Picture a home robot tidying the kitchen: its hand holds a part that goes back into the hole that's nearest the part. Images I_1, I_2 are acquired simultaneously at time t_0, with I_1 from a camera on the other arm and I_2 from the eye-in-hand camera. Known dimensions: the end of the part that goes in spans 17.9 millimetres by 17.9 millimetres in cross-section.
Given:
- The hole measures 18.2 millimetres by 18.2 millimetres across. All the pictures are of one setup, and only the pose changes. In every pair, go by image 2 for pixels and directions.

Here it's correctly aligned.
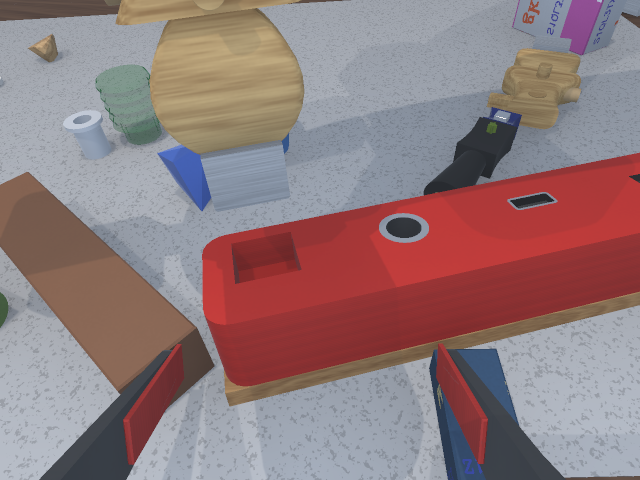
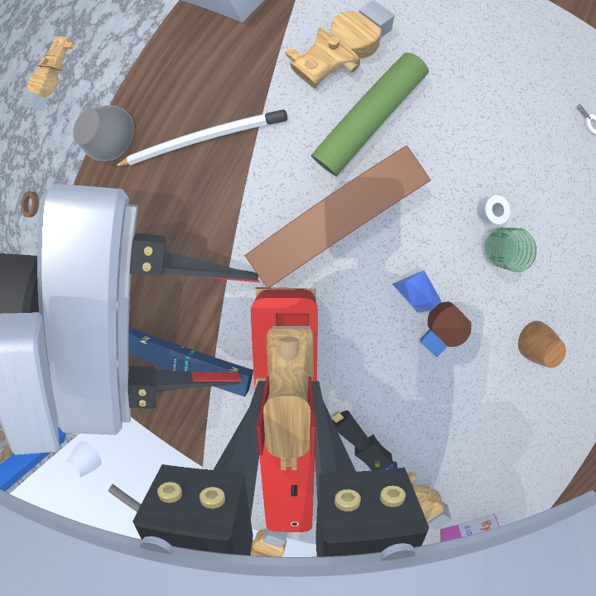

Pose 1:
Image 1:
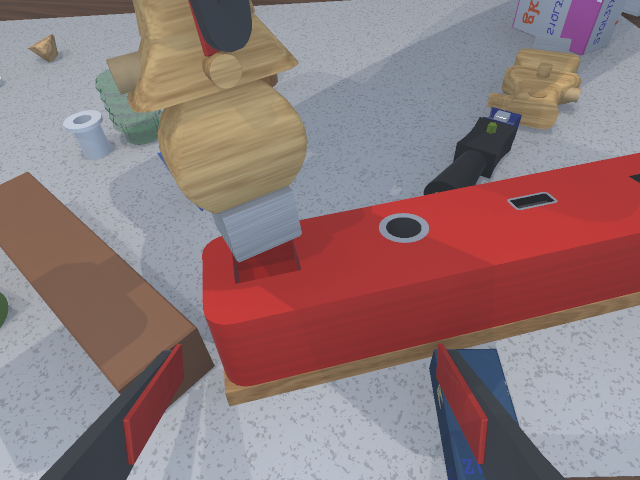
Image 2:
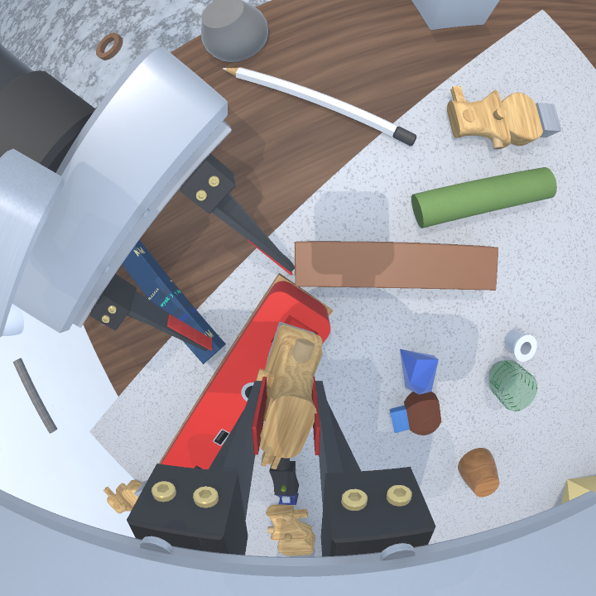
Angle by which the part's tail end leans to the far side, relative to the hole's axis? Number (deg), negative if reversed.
-3
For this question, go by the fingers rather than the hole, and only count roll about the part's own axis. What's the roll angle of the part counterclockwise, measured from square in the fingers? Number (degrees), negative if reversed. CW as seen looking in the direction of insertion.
-19
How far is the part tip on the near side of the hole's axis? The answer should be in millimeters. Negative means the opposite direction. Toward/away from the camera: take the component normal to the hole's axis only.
1.0
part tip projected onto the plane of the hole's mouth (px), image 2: (292, 335)
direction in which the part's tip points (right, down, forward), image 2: [0.00, -0.22, 0.98]
